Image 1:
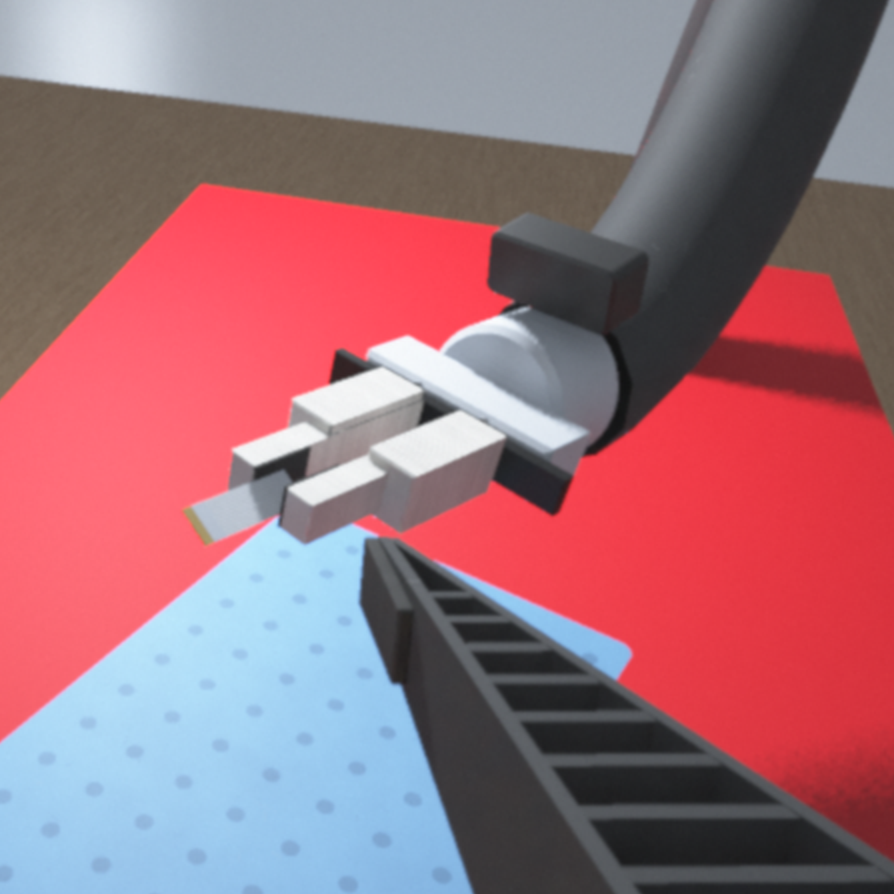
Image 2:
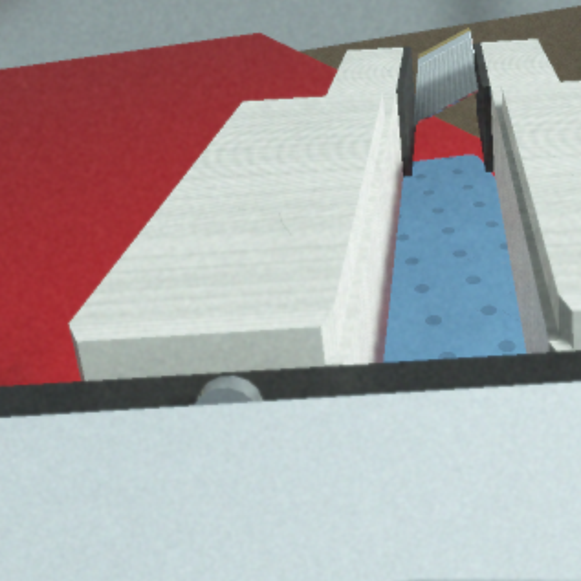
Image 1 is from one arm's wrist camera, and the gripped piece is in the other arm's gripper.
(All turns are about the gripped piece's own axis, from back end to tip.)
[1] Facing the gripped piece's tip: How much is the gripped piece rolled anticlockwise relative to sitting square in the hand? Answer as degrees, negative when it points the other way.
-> -26
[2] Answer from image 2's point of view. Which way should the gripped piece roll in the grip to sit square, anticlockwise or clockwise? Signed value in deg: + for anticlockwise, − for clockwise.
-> -26
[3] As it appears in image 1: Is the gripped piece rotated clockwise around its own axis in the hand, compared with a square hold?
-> yes
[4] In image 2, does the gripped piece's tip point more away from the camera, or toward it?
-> away
